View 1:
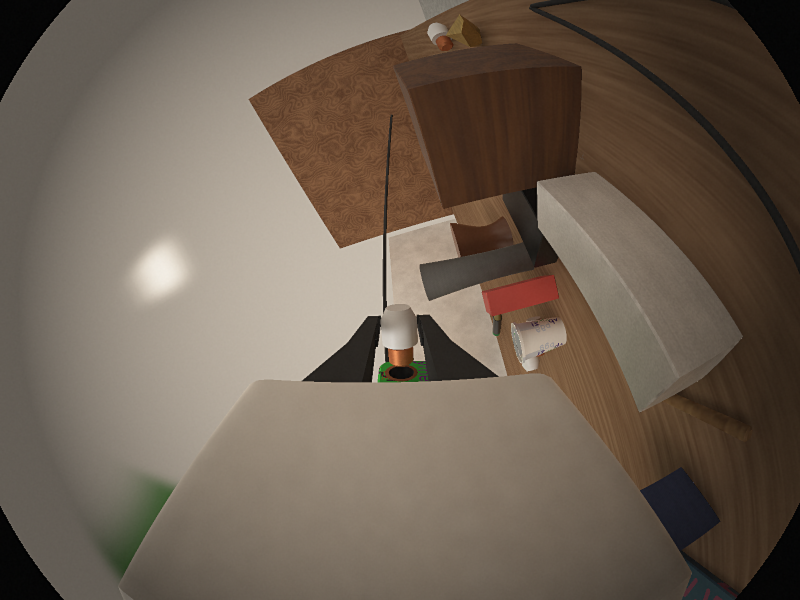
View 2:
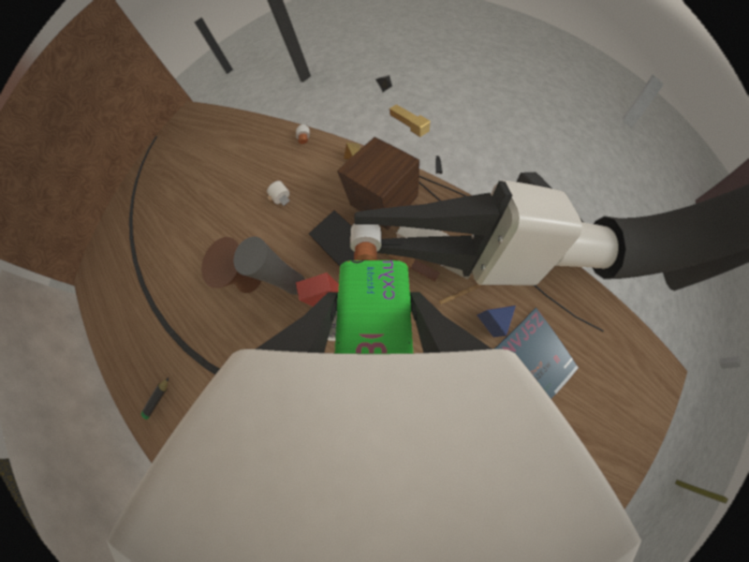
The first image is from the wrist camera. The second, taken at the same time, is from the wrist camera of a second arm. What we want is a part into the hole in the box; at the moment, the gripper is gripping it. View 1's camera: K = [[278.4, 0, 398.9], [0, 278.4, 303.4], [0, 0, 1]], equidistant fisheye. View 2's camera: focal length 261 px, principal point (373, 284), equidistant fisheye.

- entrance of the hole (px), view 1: (401, 372)
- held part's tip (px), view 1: (401, 362)
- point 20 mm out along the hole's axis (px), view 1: (400, 342)
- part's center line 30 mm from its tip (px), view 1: (398, 315)
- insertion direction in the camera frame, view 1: [0.02, 0.95, 0.30]
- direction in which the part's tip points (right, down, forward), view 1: [0.06, 0.96, 0.29]
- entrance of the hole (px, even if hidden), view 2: (365, 272)
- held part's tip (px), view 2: (365, 263)
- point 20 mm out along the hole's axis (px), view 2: (365, 247)
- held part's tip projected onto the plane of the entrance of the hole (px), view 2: (365, 272)
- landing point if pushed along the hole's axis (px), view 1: (401, 372)

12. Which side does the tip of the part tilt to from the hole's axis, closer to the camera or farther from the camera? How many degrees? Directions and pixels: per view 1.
closer, 1°
